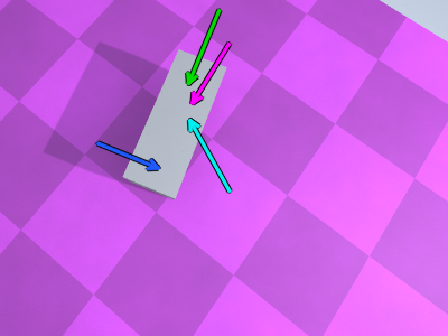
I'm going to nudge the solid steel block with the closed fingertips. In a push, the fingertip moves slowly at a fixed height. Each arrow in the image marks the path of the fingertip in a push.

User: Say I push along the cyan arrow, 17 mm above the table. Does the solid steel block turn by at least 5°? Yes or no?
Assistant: Yes
